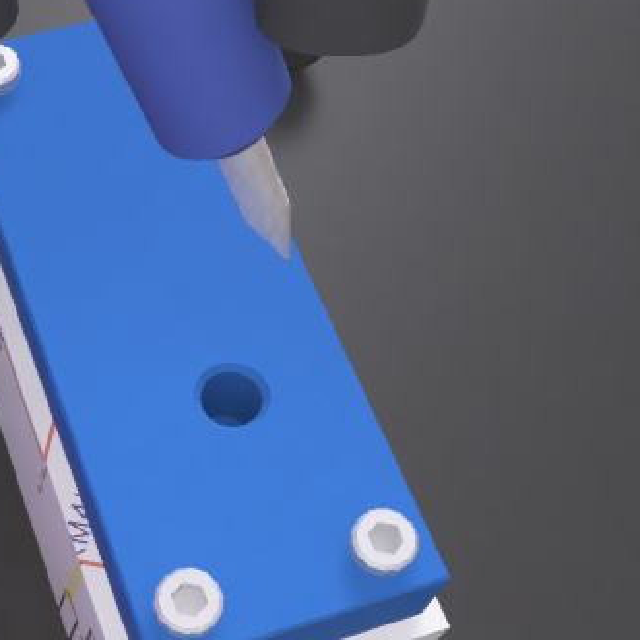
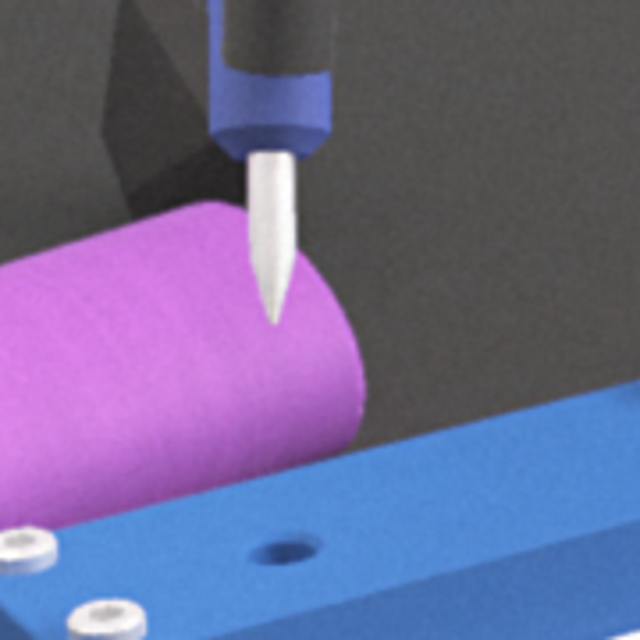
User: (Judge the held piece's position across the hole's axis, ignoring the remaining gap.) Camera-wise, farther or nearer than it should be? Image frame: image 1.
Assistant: Farther
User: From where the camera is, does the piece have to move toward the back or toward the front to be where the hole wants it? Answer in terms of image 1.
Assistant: front
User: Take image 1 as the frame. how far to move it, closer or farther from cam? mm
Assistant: closer, 2 mm
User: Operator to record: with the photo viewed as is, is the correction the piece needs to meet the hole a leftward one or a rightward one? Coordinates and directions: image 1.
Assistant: Leftward
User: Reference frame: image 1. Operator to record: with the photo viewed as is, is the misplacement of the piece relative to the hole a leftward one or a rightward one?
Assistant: Rightward
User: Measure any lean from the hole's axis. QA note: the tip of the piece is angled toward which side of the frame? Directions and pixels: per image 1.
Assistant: Right
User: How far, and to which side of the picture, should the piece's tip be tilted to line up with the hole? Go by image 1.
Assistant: 26° to the left
